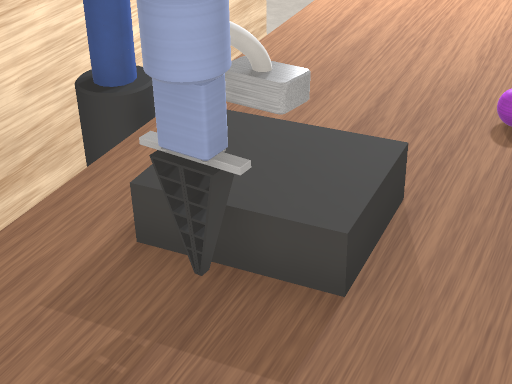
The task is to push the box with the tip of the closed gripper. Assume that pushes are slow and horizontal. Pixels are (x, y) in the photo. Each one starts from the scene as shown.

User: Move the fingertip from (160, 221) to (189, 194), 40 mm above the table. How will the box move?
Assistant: It slides, and turns clockwise by about 10° (seen from above).

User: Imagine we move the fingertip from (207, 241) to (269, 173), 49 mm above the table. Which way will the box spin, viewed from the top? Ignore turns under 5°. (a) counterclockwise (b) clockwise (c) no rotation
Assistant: c

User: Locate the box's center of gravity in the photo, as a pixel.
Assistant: (274, 191)
